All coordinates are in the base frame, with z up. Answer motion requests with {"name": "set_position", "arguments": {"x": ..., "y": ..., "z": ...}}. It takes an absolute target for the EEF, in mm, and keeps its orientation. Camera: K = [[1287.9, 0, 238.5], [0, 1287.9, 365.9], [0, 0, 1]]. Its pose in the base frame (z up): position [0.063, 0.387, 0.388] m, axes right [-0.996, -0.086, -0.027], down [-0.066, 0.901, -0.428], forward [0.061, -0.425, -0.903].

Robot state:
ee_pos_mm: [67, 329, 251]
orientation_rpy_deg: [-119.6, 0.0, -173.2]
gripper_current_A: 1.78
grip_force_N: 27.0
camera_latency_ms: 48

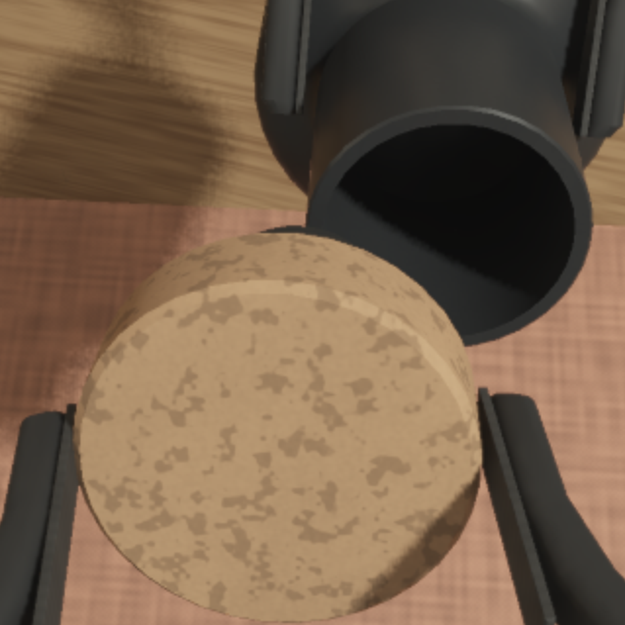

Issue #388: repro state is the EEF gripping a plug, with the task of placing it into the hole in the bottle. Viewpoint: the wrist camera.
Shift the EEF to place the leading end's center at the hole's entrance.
{"name": "set_position", "arguments": {"x": 48, "y": 320, "z": 258}}
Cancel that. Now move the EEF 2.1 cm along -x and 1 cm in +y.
{"name": "set_position", "arguments": {"x": 46, "y": 339, "z": 251}}
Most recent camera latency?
48 ms
